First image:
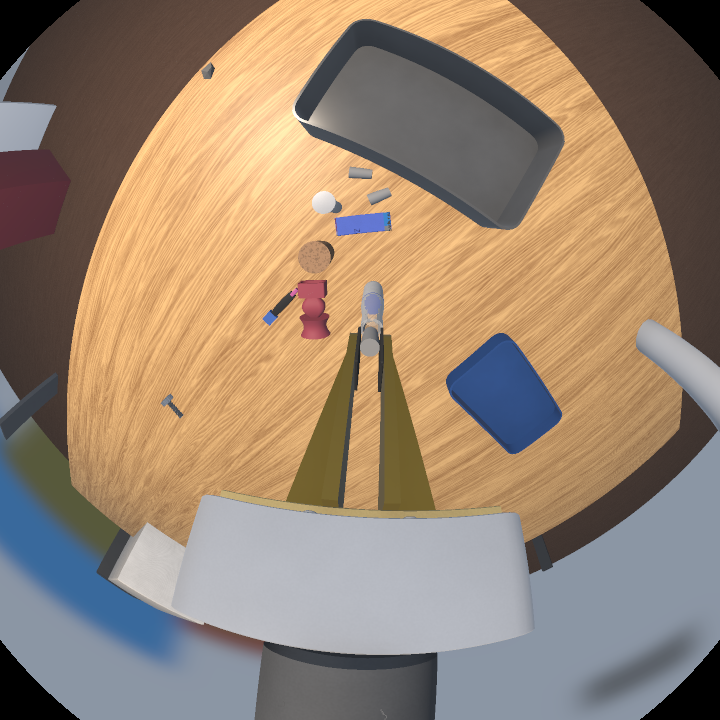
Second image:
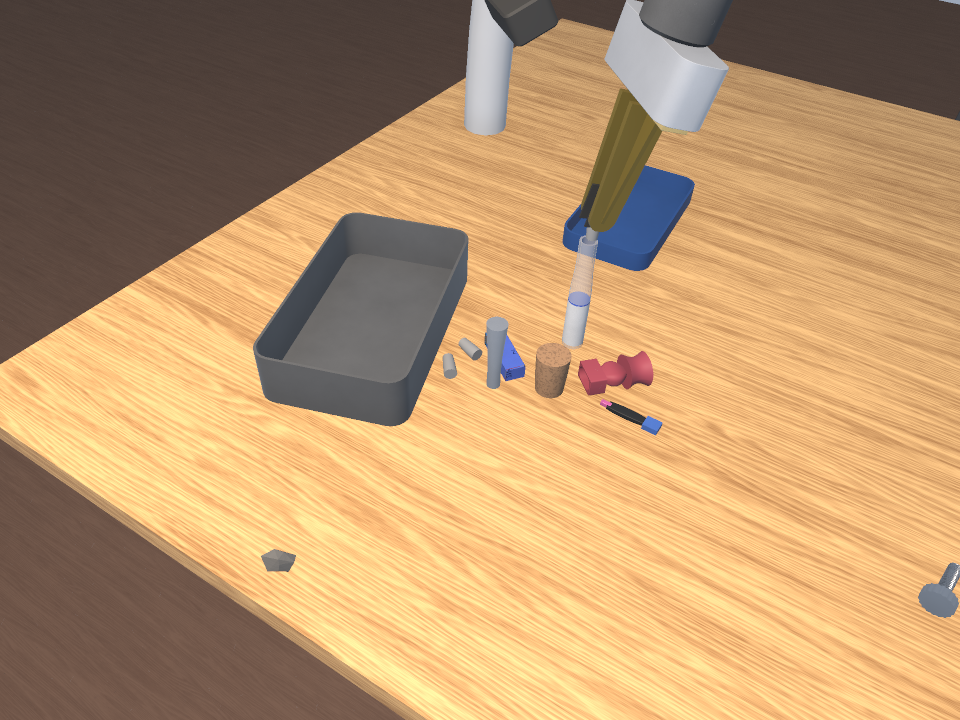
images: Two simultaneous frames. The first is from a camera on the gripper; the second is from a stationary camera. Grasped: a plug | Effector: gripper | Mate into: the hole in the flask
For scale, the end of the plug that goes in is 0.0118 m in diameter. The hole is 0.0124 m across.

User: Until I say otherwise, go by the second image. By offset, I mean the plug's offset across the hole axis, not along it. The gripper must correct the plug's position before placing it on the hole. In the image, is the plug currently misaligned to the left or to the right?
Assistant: To the right
